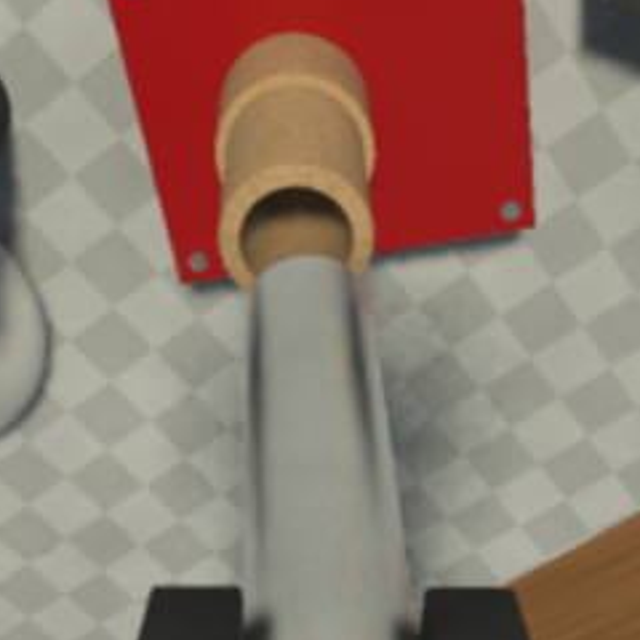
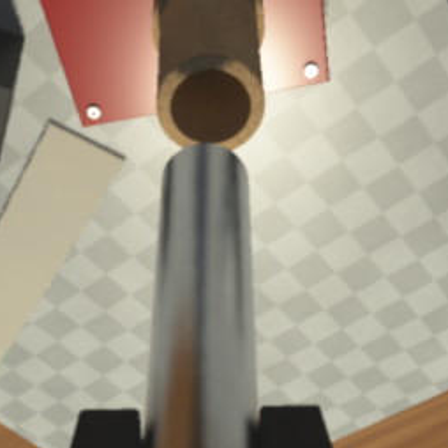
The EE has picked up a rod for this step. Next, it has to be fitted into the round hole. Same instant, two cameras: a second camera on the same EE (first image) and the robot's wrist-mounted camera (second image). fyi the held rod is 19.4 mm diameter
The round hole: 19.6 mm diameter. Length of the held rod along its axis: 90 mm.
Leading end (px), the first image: (308, 313)
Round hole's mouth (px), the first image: (296, 241)
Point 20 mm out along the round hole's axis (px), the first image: (297, 297)
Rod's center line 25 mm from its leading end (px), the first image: (314, 405)
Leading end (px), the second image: (205, 182)
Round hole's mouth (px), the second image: (210, 108)
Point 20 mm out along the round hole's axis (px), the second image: (212, 156)
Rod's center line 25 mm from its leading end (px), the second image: (204, 254)
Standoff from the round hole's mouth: 27.7 mm
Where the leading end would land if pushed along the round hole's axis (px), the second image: (203, 113)
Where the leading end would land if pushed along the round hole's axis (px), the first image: (306, 234)
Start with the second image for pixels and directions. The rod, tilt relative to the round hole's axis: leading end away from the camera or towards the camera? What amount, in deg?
Away, 1 deg
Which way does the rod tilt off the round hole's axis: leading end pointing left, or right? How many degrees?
Right, 1 deg
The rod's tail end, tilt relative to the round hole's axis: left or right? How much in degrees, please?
Left, 1 deg
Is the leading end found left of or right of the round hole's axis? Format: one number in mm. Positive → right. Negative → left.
-1.7
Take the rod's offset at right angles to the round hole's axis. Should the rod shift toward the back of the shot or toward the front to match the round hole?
Toward the front
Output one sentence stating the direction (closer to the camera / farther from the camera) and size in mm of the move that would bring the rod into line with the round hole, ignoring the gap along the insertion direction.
Move it 1.3 mm closer to the camera.
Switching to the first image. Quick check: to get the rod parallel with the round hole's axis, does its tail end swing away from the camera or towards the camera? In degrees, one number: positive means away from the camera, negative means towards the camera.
-1
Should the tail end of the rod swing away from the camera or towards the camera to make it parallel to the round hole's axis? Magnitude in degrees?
Towards, 1 deg
